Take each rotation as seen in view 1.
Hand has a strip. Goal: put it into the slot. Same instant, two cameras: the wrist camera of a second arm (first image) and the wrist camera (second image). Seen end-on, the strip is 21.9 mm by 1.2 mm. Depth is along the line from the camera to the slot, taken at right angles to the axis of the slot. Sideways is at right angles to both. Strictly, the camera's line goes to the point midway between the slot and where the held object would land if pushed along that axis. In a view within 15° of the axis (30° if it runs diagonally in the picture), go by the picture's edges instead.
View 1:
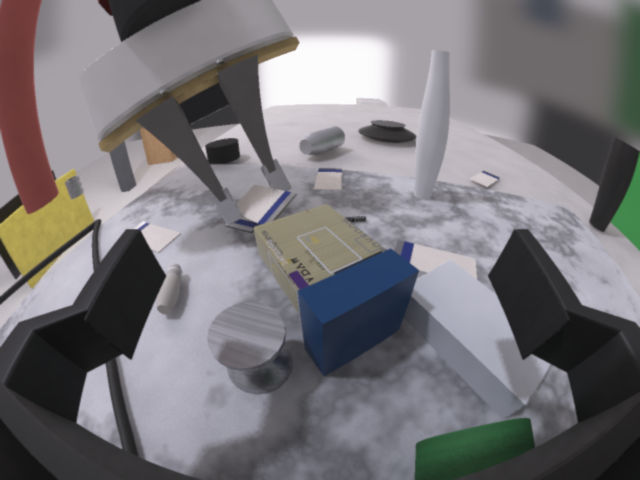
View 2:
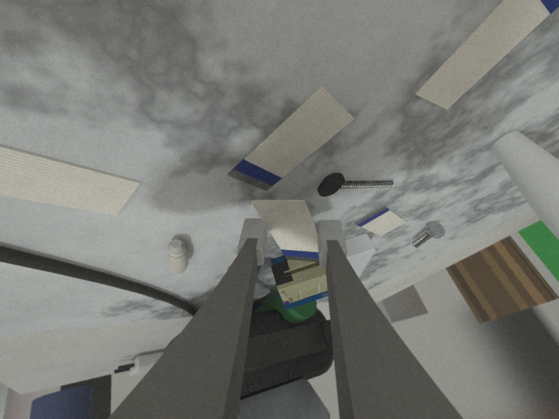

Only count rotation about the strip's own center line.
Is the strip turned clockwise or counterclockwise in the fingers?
Counterclockwise
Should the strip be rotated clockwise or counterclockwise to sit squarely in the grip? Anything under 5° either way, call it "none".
Clockwise
